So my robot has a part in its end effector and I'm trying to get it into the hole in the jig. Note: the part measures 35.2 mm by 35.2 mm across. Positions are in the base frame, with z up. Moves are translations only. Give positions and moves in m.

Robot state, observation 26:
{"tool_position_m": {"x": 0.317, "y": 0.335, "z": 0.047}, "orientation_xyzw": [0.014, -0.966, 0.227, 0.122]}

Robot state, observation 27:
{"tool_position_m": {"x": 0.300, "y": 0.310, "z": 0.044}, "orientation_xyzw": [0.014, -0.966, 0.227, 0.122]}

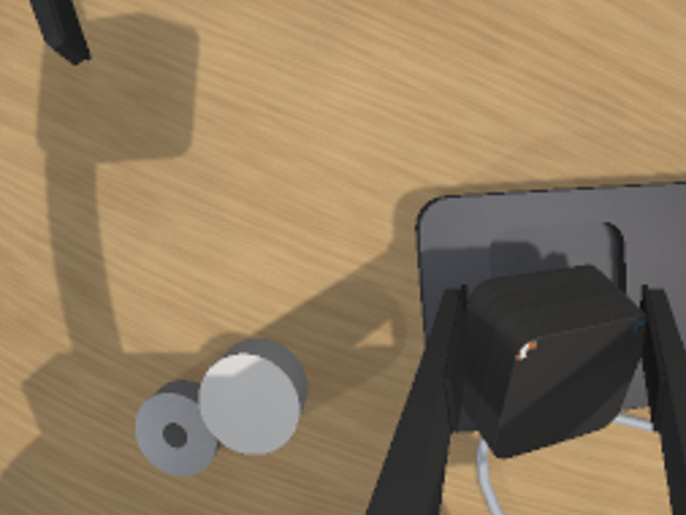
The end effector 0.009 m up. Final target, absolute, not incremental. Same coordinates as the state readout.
{"x": 0.300, "y": 0.310, "z": 0.053}

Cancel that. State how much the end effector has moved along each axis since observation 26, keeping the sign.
{"x": -0.017, "y": -0.025, "z": -0.003}

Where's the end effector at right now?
{"x": 0.300, "y": 0.310, "z": 0.044}
